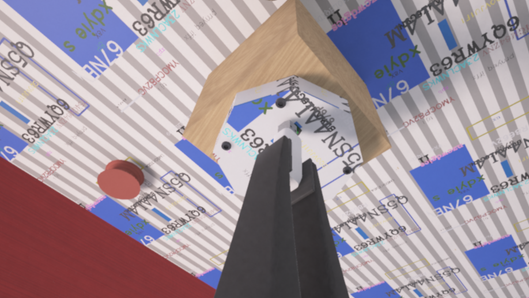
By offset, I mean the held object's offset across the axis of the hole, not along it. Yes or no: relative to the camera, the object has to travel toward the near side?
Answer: No
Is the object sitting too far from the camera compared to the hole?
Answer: No
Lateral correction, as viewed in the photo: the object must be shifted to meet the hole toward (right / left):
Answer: Right
